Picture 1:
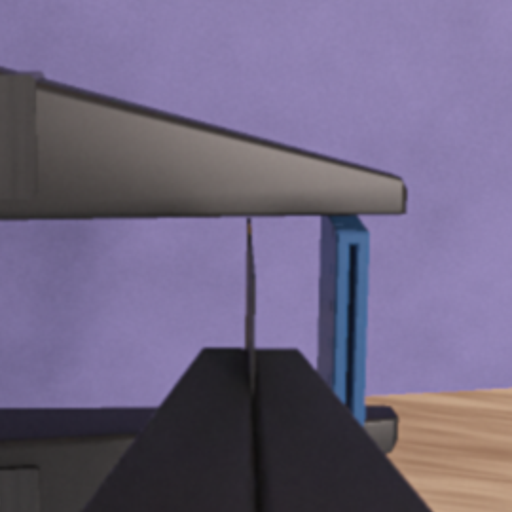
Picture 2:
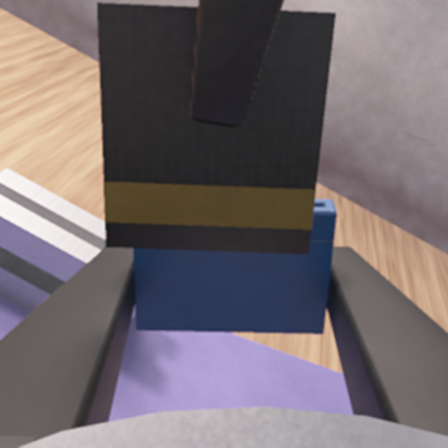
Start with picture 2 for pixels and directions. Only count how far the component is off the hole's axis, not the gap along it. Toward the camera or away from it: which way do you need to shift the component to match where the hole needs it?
Away
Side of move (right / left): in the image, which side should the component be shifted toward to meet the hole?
Right
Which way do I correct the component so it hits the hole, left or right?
right
